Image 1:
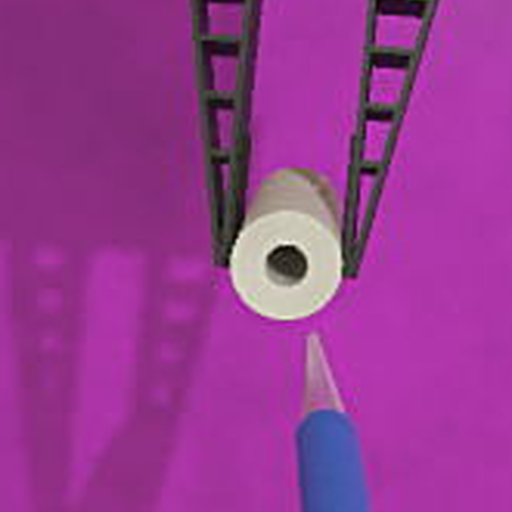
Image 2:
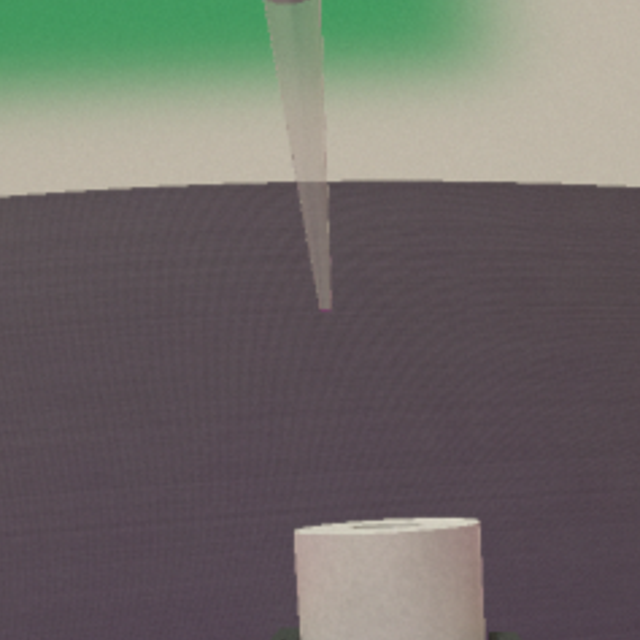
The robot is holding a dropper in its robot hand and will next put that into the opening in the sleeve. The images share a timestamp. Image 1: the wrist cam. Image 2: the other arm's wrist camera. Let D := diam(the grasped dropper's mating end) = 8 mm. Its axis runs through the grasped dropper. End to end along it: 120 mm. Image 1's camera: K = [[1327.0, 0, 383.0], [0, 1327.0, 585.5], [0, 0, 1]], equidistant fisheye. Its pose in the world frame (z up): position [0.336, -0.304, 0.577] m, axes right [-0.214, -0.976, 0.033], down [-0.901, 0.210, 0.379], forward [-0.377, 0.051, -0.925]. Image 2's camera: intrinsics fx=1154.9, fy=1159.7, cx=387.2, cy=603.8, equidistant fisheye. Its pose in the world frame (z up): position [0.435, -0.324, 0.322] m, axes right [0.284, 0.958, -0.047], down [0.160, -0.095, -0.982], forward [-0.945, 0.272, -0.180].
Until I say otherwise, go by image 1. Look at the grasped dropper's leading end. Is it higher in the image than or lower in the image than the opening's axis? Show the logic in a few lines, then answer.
Tip at [313, 337], opening at [286, 265]
Gap along the axis ≈ 27.8 mm
Pushed straight in, it lands at [314, 304]
Its miss has a component of 39.3 px toward the bottom of the picture
Scale that way ≈ 4.72 px/mm
Offset = 39.3 / 4.72 = 8.3 mm
Answer: lower
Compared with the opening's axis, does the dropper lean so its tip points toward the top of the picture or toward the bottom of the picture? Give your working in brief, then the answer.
Tip at [313, 337]
50 mm back along its center line: [327, 444]
If it were straight, that would be at [309, 417]
The difference has a component of 27.7 px toward the bottom of the picture
At about 6.25 px/mm, that's 27.7 / 6.25 = 4.4 mm
Its rear end leans asin(4.4 / 50) = 5° that way, so its tip points toward the top of the picture
Answer: up
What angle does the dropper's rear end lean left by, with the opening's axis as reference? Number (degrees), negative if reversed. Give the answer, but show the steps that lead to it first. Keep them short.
Tip at [313, 337]
50 mm back along its center line: [327, 444]
If it were straight, that would be at [309, 417]
The difference has a component of 17.5 px right
At about 6.59 px/mm, that's 17.5 / 6.59 = 2.7 mm
Its rear end leans asin(2.7 / 50) = 3° that way, so its tip points left
Answer: -3
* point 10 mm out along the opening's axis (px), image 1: [284, 275]
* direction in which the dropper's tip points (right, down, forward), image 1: [-0.09, -0.50, 0.86]
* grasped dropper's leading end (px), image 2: [326, 310]
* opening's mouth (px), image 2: [386, 525]
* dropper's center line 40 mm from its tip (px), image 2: [295, 32]
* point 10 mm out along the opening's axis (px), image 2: [382, 444]
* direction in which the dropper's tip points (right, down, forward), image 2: [0.11, 0.99, 0.05]
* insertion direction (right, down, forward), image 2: [0.05, 0.99, 0.14]
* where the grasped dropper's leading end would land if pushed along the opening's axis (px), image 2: [338, 524]
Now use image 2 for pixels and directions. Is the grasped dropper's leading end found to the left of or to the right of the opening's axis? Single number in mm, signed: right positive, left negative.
-6.1
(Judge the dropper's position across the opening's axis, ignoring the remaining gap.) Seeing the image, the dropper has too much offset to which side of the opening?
The left
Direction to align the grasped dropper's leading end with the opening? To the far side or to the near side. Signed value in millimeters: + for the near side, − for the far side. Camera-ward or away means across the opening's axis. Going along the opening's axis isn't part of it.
8.1
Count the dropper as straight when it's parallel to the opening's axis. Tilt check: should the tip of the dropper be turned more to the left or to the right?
left
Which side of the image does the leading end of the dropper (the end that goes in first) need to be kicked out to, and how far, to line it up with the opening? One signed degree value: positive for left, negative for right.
3°
